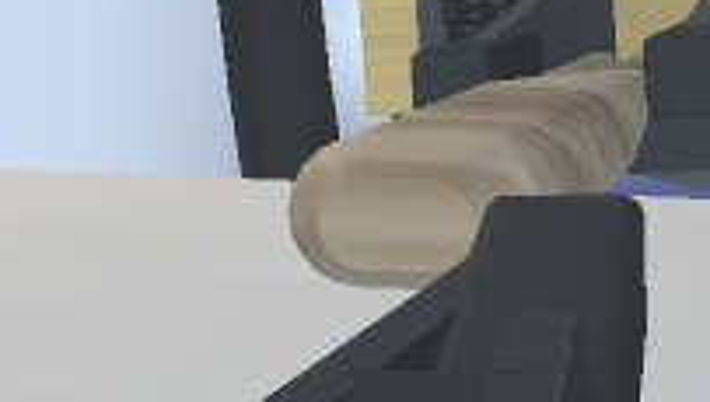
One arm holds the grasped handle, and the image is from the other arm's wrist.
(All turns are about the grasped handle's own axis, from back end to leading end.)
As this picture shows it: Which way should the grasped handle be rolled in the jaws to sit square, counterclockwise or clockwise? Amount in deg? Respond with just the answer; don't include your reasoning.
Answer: counterclockwise, 5°
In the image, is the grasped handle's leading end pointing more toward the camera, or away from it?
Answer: toward
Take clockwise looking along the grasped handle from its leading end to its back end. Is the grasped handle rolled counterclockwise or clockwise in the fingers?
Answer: clockwise
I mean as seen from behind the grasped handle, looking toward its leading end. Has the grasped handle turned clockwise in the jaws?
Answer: no
